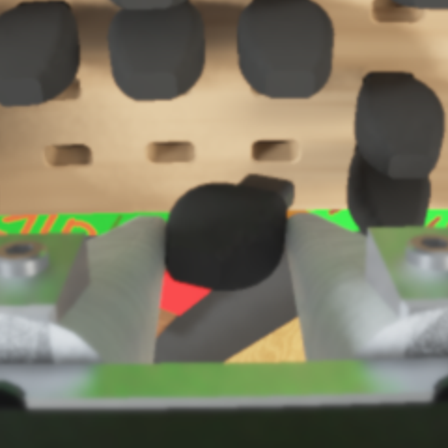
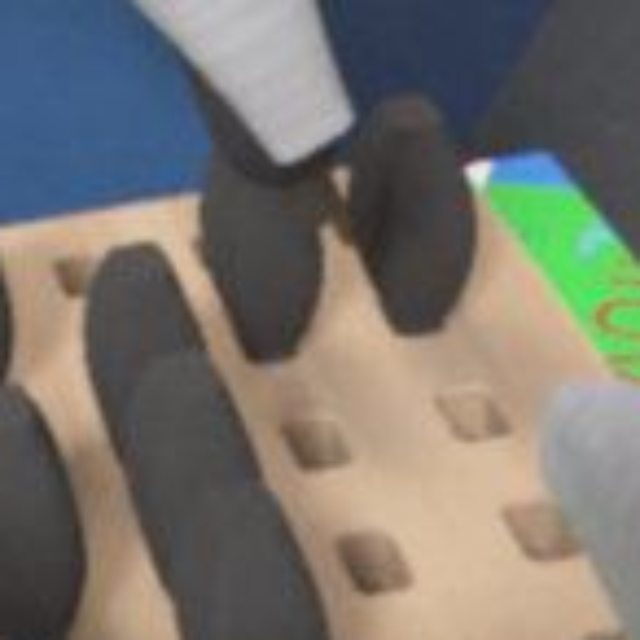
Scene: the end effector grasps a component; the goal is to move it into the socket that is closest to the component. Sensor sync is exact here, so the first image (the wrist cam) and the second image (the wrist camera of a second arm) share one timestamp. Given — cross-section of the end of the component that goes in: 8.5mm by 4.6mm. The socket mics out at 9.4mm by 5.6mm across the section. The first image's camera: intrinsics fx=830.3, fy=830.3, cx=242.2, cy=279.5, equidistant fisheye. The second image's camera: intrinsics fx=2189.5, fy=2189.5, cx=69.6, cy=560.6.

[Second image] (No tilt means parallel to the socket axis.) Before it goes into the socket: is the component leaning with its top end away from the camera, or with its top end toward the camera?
toward
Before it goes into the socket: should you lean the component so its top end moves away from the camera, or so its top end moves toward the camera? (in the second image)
away
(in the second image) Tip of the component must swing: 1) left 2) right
1
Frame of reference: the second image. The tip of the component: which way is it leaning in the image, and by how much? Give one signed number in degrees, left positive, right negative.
-14°
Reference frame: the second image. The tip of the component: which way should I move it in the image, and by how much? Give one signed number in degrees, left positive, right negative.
14°
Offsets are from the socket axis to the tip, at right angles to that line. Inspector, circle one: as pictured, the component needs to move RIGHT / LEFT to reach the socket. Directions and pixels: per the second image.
Left
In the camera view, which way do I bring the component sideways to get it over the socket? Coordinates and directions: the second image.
To the left
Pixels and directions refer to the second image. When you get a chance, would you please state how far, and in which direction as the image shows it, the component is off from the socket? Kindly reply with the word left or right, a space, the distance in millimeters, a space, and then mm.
right 0.7 mm
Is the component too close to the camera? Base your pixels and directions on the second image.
Yes.
